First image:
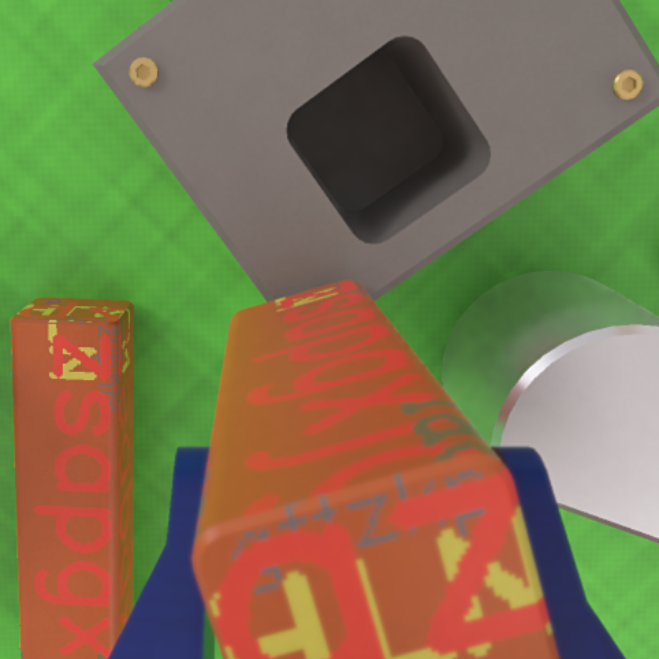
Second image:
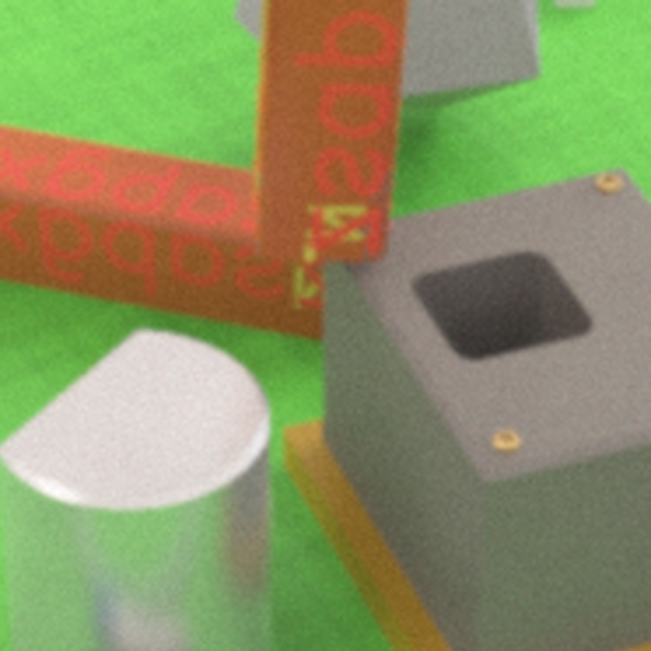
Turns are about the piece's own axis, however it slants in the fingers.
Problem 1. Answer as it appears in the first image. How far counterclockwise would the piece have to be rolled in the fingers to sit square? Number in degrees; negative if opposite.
-16
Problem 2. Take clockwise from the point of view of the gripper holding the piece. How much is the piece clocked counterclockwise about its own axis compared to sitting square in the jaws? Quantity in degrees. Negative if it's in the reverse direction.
16
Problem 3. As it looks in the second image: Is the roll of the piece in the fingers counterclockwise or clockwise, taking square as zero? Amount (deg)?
16 degrees counterclockwise
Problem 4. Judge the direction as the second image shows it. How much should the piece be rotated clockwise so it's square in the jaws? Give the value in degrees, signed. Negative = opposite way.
16
